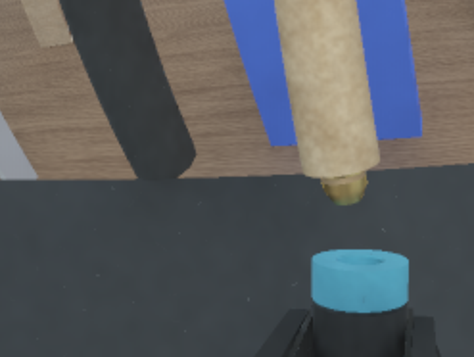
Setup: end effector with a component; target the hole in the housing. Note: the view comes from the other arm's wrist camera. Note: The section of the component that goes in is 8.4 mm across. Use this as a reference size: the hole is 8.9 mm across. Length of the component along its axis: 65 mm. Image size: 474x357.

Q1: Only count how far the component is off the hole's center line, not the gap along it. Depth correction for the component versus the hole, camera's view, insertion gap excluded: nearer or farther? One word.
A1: farther
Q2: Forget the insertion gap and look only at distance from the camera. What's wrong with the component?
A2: Too close to the camera.
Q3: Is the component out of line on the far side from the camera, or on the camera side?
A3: On the camera side, 4 mm.
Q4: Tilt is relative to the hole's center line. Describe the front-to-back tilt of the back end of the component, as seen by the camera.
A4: Leaning toward the camera
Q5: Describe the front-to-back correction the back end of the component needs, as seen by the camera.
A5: Leaning away from the camera
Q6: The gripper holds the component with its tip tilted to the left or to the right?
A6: The tip is tilted to the right.
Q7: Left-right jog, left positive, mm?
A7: -3 mm
